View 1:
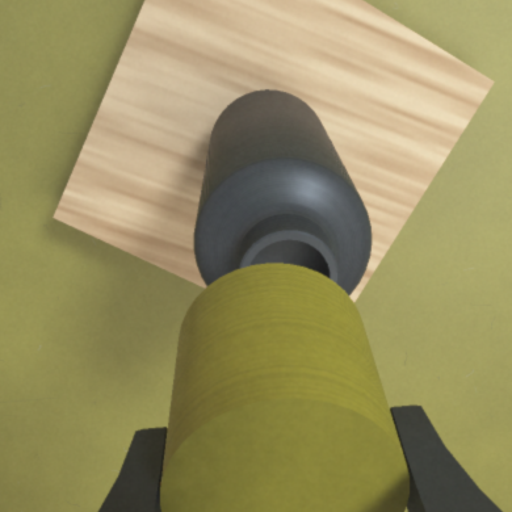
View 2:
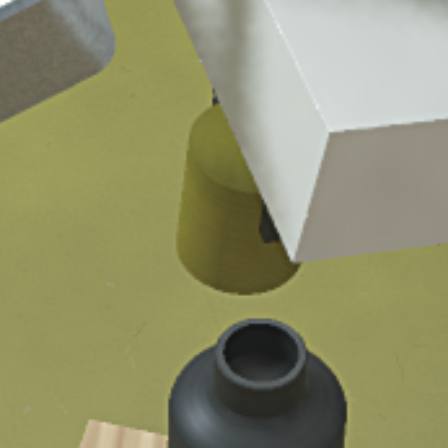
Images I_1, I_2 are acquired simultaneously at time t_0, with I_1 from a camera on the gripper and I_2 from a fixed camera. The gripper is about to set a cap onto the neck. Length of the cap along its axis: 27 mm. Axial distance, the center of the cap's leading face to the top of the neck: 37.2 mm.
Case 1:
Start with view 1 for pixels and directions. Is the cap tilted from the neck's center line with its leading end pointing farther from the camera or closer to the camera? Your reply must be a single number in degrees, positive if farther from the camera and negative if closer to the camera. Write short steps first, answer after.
Leading end at (272, 346)
20 mm back along its center line: (281, 452)
If it were straight, that would be at (280, 440)
The difference has a component of 12.0 px farther from the camera
At about 8.18 px/mm, that's 12.0 / 8.18 = 1.5 mm
Its tail end leans asin(1.5 / 20) = 4° that way, so its leading end points closer to the camera
Answer: -4
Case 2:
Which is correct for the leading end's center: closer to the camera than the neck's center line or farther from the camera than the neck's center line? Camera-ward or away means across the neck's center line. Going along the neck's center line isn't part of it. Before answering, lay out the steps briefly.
View 1: leading end at (272, 346), neck at (288, 279)
View 2: leading end at (239, 247), neck at (261, 352)
Let g be the gap along the axis, d the offset away from view 1's camera, and s the offset to the right in view 1
s ≈ -3.6 mm
In view 1 it looks 7.9 mm out along the axis: 0.39 g + 0.92 d + 0.03 s = 7.9
In view 2 it looks 18.6 mm out along the axis: 0.63 g + 0.32 d + 0.71 s = 18.6
Solving: g = 37.2 mm, d = -7.0 mm
Answer: closer
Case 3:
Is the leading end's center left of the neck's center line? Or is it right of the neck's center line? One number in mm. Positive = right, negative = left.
-3.6
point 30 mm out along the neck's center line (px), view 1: (302, 363)
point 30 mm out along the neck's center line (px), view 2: (267, 249)
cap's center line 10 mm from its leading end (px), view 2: (245, 210)
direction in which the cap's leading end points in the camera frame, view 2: [-0.11, 0.64, 0.76]
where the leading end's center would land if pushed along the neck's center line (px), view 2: (233, 376)
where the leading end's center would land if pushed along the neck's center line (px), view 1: (263, 243)
